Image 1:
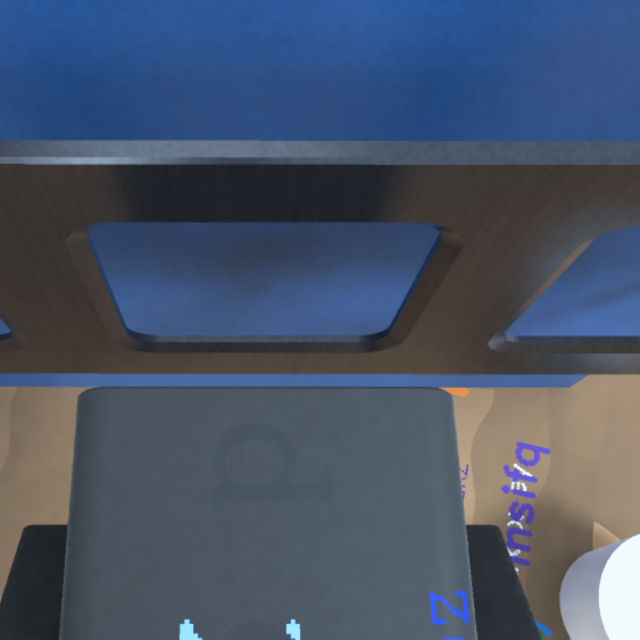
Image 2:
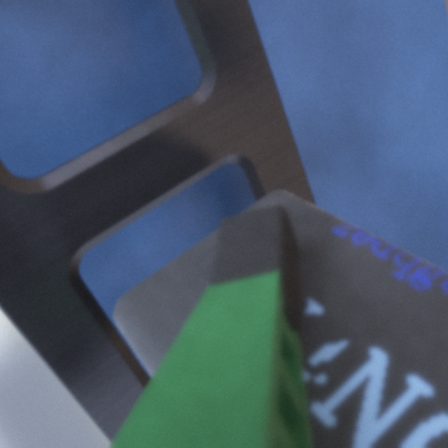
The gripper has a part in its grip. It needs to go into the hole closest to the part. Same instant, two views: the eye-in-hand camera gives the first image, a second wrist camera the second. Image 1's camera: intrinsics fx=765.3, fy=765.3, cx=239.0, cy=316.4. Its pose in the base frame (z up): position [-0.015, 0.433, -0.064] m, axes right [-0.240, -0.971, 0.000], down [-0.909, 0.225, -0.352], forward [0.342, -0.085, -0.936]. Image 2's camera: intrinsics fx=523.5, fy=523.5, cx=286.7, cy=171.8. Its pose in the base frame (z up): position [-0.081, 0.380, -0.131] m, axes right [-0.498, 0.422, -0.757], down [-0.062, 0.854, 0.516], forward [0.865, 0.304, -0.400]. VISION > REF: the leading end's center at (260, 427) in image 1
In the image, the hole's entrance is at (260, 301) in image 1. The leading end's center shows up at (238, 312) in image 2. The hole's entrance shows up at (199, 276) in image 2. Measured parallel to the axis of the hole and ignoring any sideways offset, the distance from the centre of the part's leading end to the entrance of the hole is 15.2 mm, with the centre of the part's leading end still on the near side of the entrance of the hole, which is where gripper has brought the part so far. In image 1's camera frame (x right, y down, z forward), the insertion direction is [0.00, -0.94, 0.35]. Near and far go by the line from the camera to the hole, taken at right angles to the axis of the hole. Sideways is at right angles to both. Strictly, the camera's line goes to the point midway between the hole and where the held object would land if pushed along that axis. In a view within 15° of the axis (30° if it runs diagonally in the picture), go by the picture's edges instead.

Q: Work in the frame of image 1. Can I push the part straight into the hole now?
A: Yes. It's lined up and straight, so push it straight in.
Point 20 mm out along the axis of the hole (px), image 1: (261, 470)
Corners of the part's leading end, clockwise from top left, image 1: (70, 385), (461, 385), (389, 456), (125, 456)
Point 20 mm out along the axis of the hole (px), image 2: (252, 325)
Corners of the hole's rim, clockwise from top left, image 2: (72, 264), (240, 156), (292, 285), (159, 392)
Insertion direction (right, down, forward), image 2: [-0.59, -0.27, 0.77]
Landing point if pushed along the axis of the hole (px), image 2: (199, 276)
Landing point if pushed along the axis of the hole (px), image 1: (259, 301)
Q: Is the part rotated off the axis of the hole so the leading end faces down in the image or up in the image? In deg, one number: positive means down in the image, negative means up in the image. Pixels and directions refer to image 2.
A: 0
